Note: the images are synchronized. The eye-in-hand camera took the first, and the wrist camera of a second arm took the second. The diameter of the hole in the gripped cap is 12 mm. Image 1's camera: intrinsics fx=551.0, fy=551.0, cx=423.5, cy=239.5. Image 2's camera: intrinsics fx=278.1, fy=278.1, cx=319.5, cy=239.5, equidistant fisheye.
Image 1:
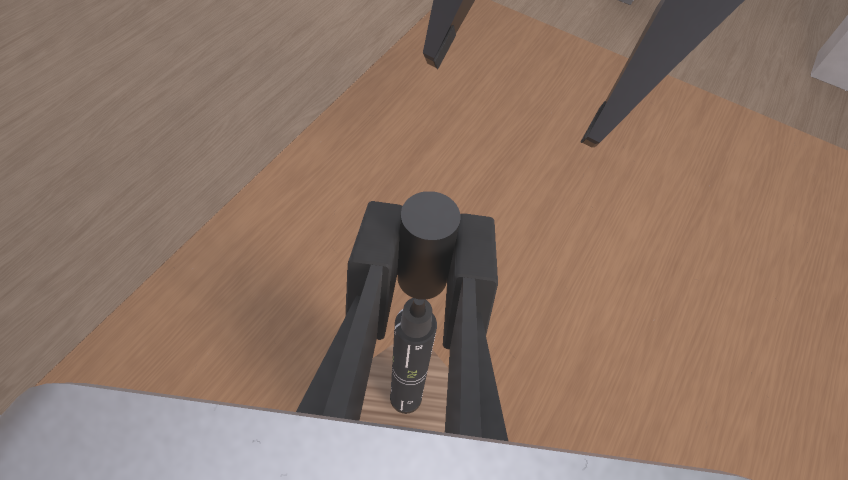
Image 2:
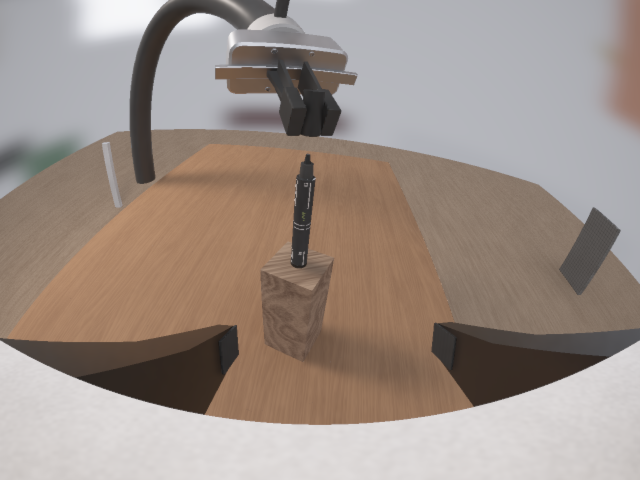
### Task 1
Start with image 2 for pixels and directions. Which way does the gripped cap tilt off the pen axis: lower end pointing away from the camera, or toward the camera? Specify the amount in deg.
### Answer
0°
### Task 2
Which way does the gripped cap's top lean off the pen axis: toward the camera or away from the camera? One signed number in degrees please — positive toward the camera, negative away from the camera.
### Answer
0
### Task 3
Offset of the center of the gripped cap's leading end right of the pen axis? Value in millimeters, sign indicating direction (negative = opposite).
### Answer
0.0
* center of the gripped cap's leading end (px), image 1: (422, 277)
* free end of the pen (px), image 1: (419, 300)
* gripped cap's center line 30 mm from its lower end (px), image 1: (429, 221)
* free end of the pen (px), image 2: (308, 154)
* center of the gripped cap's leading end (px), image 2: (310, 134)
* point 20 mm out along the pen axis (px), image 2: (310, 128)
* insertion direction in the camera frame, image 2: [-0.11, 0.82, 0.57]
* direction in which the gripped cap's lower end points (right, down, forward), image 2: [-0.11, 0.82, 0.57]
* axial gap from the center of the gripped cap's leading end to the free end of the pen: 15.5 mm
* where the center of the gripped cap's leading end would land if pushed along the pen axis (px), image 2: (308, 154)
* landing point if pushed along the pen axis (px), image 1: (419, 300)
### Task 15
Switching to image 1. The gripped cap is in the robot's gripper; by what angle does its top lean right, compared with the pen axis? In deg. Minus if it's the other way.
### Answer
0
